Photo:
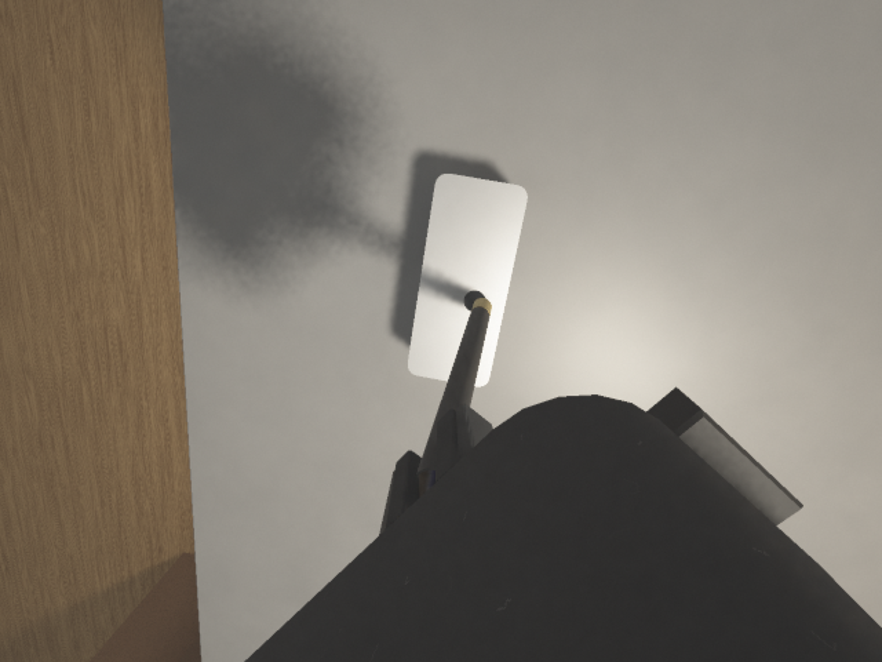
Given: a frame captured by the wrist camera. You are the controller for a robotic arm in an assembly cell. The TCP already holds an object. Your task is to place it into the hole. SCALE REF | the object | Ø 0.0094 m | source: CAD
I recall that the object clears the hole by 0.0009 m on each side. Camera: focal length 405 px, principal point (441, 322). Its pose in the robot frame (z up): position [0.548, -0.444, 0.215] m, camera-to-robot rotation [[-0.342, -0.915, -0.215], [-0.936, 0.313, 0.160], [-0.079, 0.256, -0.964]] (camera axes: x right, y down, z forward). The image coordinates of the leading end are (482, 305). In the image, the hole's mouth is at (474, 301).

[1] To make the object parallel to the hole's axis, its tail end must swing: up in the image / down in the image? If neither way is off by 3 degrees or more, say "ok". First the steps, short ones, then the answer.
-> Leading end at (482, 305)
50 mm back along its center line: (469, 353)
If it were straight, that would be at (485, 334)
The difference has a component of 20.6 px down in the image
At about 2.46 px/mm, that's 20.6 / 2.46 = 8.4 mm
Its tail end leans asin(8.4 / 50) = 10° that way, so its leading end points up in the image
Answer: Up
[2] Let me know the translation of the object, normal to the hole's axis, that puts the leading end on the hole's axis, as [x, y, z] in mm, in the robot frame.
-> [3.1, 3.1, 0.0]
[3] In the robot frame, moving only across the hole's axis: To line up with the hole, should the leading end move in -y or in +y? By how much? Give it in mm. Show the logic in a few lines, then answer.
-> Move right ≈ -4.0 mm, along [-0.34, -0.94, 0.00]
Move down in the image ≈ -1.9 mm, along [-0.94, 0.34, 0.00]
y: -4.0 × -0.94 + -1.9 × 0.34 = 3.1 mm
Answer: +y, 3.1 mm
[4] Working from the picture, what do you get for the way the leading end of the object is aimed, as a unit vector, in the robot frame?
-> [0.12, -0.17, -0.98]
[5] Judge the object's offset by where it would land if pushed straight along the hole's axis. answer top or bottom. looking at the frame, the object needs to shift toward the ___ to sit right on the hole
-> top
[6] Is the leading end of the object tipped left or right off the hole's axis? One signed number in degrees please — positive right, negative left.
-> 7
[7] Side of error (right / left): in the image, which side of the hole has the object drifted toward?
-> Right
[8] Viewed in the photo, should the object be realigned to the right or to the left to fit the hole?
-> Left
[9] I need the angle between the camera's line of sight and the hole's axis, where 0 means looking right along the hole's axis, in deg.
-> 12 degrees
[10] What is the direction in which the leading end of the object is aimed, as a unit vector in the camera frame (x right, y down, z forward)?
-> [0.19, -0.41, 0.89]
